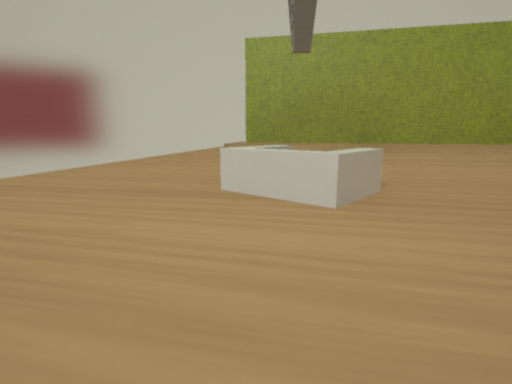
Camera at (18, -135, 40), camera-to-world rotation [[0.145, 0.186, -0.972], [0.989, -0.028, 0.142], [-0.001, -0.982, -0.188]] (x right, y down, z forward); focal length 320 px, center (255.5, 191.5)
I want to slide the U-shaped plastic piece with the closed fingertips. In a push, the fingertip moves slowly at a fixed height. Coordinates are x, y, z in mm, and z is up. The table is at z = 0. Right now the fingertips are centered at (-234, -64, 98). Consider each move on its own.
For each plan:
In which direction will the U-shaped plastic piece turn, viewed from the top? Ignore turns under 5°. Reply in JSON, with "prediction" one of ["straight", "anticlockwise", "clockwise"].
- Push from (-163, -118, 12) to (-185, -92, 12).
{"prediction": "clockwise"}
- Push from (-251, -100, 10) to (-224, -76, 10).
{"prediction": "clockwise"}
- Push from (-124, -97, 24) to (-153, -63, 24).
{"prediction": "anticlockwise"}
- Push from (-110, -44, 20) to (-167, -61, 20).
{"prediction": "anticlockwise"}
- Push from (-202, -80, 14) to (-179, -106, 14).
{"prediction": "anticlockwise"}
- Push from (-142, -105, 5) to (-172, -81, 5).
{"prediction": "anticlockwise"}
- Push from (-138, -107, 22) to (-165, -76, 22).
{"prediction": "anticlockwise"}
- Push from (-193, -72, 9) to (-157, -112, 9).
{"prediction": "straight"}
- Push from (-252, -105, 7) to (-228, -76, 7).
{"prediction": "clockwise"}
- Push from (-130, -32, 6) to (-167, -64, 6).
{"prediction": "straight"}
